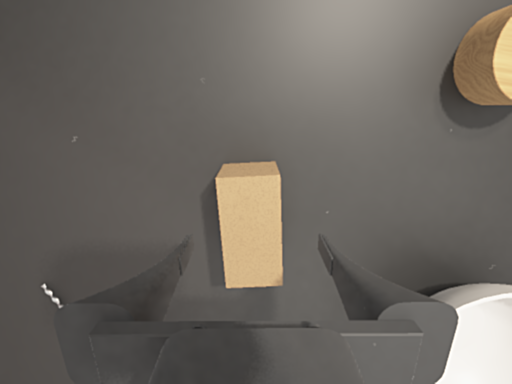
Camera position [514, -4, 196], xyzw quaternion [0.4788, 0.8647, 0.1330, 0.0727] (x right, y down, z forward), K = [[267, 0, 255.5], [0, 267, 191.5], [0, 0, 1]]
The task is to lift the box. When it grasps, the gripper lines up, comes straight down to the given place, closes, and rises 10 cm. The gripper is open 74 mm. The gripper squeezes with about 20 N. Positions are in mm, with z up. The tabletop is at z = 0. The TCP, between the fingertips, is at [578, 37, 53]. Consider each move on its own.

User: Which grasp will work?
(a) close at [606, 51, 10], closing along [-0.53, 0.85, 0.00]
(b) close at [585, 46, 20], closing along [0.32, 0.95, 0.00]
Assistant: (a)

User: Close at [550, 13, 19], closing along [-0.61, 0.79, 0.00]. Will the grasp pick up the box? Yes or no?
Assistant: Yes

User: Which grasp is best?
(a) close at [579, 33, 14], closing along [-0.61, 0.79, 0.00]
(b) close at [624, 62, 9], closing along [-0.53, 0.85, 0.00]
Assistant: (a)

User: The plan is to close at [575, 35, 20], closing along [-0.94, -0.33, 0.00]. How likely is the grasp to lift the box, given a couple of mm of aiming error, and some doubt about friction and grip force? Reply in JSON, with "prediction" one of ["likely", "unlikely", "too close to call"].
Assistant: {"prediction": "unlikely"}

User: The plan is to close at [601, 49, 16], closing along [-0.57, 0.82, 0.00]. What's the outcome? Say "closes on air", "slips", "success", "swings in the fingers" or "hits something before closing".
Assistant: success

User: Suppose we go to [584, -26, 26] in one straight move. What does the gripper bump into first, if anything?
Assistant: The box

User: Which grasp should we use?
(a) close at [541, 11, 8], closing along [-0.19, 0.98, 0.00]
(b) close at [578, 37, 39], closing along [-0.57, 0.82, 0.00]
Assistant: (b)

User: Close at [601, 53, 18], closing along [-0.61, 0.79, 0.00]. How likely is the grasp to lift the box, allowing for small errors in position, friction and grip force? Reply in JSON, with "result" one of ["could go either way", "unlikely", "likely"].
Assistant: {"result": "likely"}

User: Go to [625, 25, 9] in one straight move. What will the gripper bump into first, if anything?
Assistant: The box

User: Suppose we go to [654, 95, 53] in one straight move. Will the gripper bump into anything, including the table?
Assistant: No.
